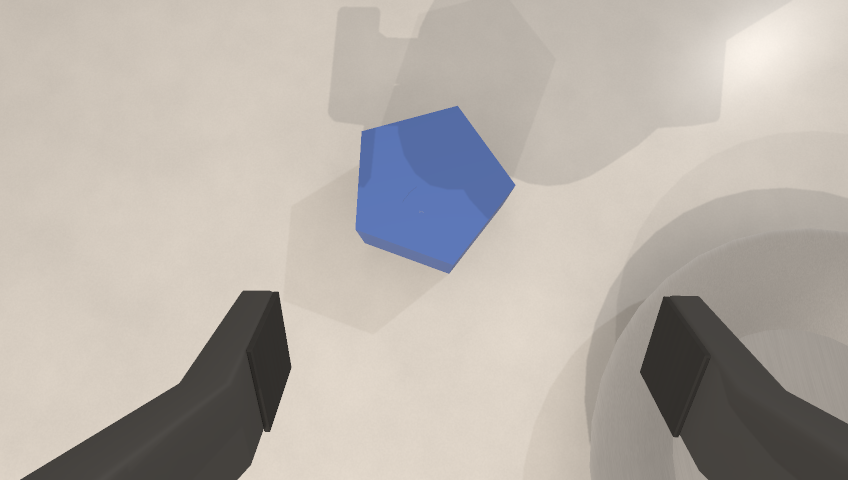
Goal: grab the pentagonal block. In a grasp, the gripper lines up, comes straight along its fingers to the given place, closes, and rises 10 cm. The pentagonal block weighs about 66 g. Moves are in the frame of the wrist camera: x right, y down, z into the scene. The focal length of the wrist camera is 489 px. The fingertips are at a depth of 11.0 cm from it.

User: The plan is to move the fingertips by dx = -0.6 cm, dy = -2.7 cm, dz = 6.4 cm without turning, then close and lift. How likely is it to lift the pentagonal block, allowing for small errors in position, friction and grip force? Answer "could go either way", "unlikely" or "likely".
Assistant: unlikely

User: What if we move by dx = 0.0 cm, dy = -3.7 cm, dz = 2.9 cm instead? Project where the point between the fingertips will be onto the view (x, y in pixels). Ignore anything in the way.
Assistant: [458, 184]
